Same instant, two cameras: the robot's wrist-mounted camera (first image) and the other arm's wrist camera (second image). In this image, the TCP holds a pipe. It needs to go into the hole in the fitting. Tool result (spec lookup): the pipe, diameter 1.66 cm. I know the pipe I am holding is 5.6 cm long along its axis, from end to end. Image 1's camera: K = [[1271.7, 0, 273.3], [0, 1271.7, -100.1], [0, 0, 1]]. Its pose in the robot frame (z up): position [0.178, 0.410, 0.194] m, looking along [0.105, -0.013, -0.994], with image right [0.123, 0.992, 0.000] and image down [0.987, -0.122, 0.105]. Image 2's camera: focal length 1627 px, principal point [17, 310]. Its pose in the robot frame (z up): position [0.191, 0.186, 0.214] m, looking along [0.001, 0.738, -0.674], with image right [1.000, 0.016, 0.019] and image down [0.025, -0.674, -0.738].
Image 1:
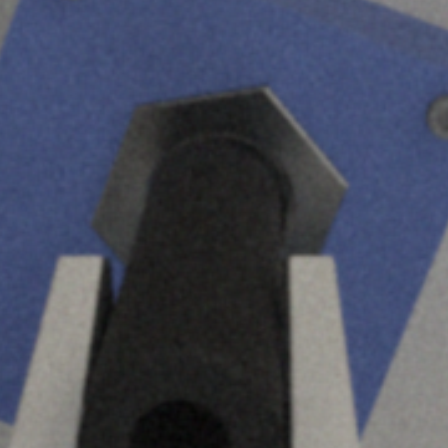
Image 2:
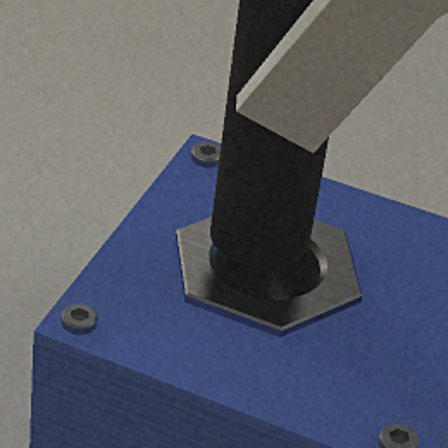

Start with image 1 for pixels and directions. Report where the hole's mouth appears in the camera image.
[219, 207]
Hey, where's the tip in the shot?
[212, 207]
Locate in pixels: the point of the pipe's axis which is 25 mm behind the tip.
[201, 290]
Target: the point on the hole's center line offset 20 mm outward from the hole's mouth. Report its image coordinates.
[211, 268]
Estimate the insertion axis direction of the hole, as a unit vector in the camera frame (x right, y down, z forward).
[0.00, -0.11, 0.99]
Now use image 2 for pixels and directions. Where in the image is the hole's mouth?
[267, 260]
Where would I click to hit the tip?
[259, 235]
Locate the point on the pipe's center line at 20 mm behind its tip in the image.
[274, 138]
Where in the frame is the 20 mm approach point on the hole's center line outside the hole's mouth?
[283, 166]
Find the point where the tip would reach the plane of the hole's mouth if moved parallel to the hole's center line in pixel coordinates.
[255, 261]
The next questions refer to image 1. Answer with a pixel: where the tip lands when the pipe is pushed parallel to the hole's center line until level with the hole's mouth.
[214, 192]
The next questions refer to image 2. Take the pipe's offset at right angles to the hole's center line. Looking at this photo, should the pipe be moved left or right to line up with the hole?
It should be moved right.
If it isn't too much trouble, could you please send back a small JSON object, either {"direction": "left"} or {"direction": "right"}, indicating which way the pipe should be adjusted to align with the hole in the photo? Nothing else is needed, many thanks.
{"direction": "right"}
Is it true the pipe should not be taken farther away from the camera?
No
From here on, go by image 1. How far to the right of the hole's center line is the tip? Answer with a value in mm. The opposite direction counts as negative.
-0.8
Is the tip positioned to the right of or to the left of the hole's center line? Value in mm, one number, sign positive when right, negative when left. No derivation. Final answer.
-0.8
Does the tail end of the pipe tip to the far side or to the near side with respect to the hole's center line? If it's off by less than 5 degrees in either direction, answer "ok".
ok
